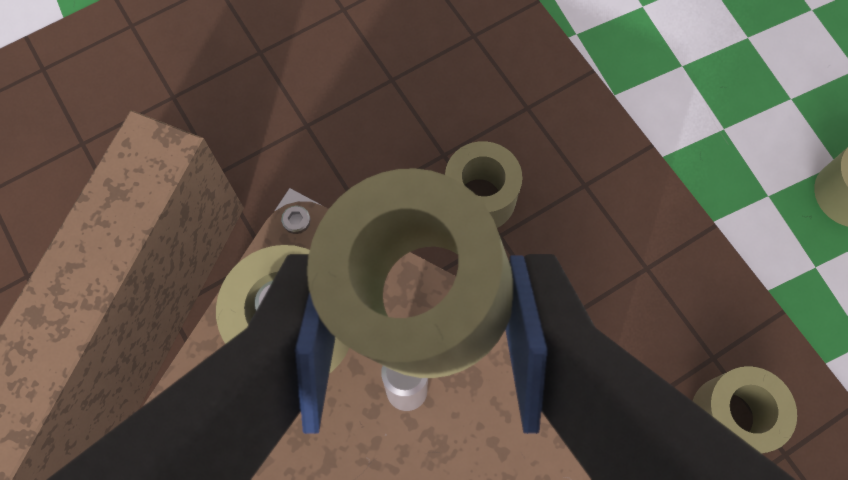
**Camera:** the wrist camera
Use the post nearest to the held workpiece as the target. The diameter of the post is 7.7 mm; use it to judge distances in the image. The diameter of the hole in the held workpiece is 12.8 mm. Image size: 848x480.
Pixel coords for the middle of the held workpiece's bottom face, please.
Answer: (429, 292)
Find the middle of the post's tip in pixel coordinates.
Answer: (404, 371)
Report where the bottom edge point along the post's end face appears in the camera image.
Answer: (404, 390)
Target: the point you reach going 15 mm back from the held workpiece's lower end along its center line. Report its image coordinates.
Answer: (405, 265)
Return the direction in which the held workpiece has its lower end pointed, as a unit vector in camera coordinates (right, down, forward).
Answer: [0.19, 0.26, 0.94]
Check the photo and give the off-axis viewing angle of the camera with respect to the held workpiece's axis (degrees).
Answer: 16 degrees
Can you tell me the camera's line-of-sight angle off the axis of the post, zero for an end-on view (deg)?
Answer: 10 degrees
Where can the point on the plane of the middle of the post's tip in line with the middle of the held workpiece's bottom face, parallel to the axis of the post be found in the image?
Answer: (428, 336)
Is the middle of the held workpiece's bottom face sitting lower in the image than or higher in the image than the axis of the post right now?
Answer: Higher
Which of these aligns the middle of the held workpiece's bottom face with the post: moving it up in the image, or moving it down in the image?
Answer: Down
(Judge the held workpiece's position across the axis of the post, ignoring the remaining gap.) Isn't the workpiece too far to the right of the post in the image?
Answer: Yes
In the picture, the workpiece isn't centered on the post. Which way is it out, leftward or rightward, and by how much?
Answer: Rightward, 3.8 mm
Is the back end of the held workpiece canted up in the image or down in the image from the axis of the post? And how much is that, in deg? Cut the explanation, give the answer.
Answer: Down, 3 degrees
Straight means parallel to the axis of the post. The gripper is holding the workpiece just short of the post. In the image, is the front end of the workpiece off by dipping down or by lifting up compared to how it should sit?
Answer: up
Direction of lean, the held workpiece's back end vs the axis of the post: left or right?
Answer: Left
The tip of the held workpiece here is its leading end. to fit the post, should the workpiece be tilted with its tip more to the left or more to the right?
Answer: left
